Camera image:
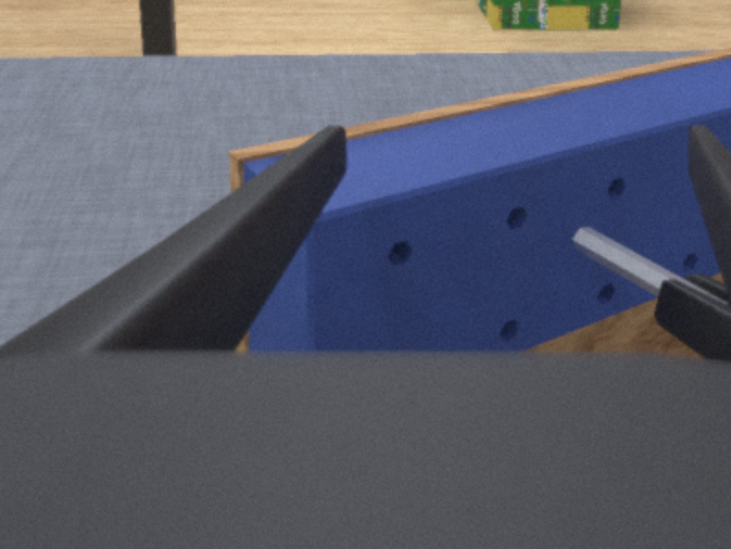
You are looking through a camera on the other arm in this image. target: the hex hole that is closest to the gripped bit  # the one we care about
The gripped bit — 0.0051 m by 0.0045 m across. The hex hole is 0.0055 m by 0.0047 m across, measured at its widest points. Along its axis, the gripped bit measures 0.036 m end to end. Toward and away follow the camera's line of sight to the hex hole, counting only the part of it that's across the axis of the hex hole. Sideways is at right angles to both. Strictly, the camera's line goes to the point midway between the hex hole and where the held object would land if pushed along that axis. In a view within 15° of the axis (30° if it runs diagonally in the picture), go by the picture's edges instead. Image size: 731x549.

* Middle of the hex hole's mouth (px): [517, 218]
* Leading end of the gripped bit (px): [580, 237]
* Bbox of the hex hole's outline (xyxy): [506, 206, 527, 229]
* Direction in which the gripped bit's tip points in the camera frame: [-0.69, -0.30, 0.66]
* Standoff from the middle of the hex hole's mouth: 13.0 mm
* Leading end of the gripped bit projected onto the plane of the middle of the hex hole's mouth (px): [540, 212]
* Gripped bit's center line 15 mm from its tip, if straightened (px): [631, 269]
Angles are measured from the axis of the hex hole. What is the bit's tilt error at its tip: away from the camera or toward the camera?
The tip is off by 2.9° toward the camera.
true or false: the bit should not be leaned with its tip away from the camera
false
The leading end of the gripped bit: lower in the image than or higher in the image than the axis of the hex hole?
Higher
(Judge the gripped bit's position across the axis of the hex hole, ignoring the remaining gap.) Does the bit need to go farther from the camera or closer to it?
Closer to the camera, by 4.9 mm.
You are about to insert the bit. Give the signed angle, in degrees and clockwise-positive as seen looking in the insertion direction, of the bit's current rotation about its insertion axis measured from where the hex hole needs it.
+10.3°
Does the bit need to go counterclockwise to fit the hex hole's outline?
Yes
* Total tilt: 3.9°
